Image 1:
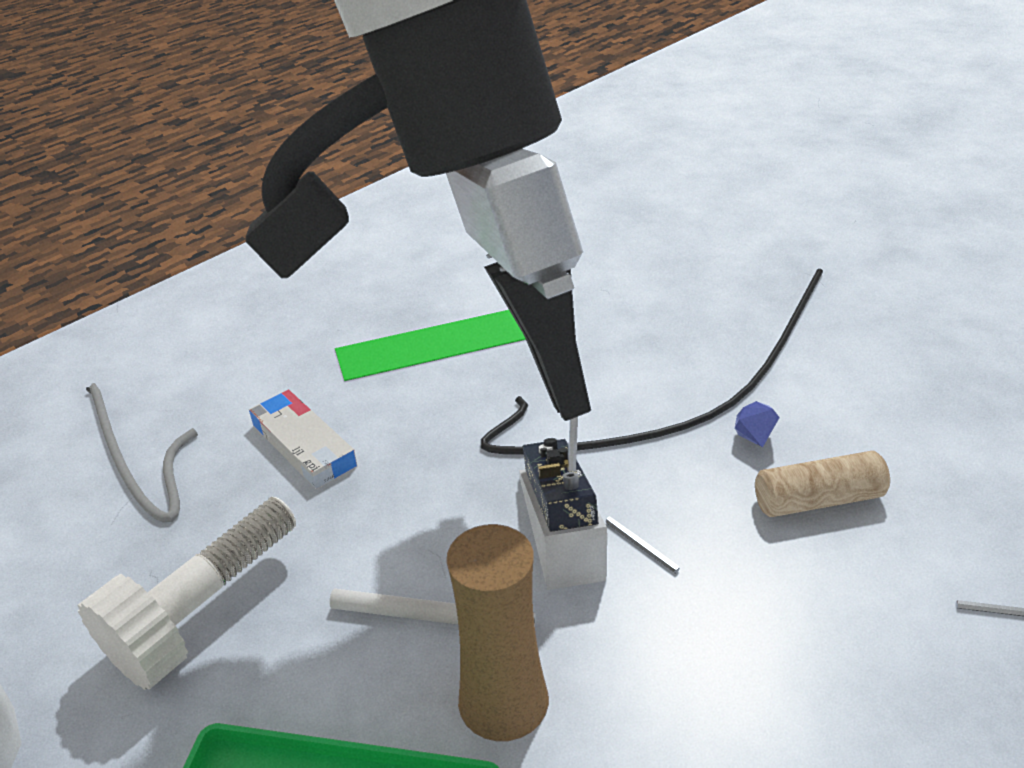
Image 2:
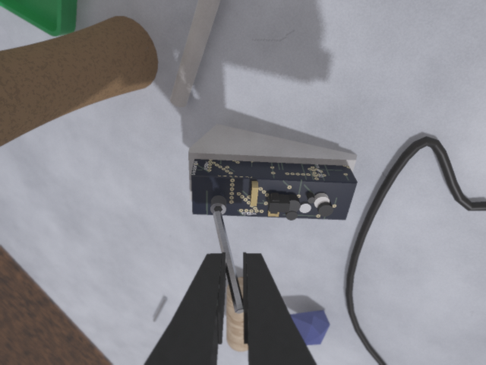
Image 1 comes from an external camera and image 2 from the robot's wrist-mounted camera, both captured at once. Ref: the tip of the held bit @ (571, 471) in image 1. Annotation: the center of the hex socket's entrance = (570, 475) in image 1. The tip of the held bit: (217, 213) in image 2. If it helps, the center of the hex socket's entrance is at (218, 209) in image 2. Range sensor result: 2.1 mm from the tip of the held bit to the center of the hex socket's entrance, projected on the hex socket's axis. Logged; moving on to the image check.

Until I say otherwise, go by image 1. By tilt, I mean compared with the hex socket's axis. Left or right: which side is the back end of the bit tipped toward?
Right
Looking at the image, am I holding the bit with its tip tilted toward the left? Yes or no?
Yes
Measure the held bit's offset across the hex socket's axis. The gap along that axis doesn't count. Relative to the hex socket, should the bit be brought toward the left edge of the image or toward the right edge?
It should be brought toward the left edge.
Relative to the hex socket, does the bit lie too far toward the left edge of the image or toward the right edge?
It lies too far toward the right edge.
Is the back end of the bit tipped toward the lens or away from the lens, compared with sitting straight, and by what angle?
Away from the lens, 15°
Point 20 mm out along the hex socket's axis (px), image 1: (566, 435)
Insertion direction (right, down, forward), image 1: [0.11, 0.95, 0.30]
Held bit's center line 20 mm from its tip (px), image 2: (225, 250)
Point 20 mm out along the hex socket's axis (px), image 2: (215, 240)
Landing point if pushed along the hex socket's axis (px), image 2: (217, 210)
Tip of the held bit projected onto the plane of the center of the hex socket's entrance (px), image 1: (572, 475)
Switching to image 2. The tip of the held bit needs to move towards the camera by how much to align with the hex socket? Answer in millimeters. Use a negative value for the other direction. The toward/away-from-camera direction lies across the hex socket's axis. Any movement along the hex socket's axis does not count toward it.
0.7
